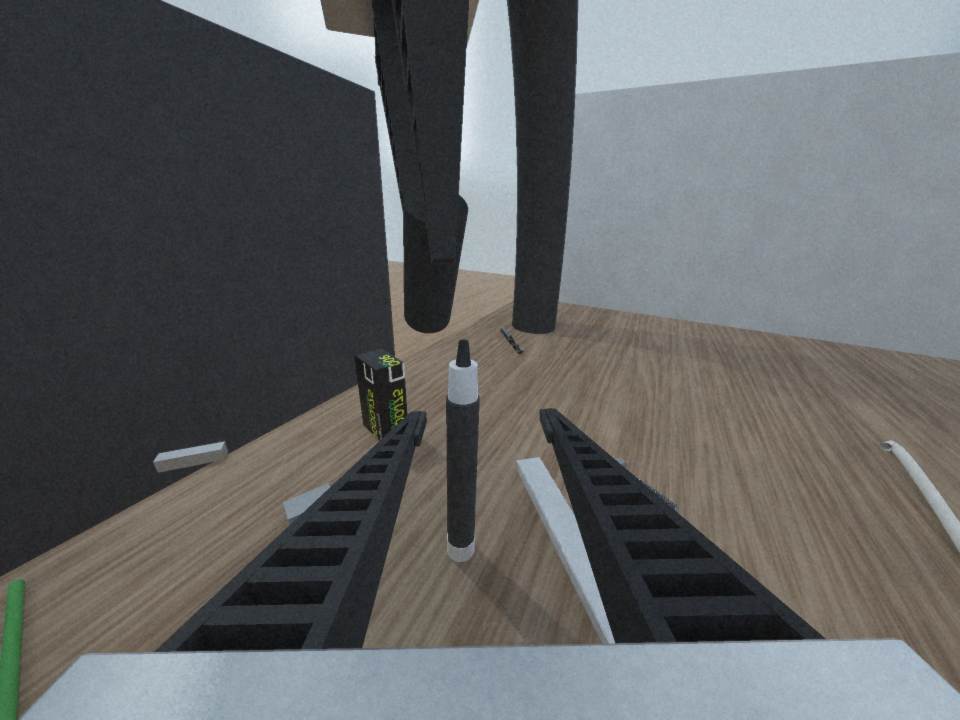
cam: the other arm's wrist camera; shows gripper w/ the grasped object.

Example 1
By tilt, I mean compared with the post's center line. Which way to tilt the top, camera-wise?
Away from the camera.

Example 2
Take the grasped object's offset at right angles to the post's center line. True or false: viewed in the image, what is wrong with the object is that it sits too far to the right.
False

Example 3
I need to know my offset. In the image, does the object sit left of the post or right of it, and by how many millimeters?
Left of it, 12.5 mm

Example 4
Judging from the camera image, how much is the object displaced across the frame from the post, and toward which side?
12.5 mm toward the left

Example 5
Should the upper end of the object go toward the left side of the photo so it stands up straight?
Yes

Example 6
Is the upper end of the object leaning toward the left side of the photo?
No

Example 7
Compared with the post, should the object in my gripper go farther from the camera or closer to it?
It should go closer to the camera.

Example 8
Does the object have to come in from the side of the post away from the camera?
Yes

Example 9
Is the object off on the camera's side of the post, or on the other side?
the other side
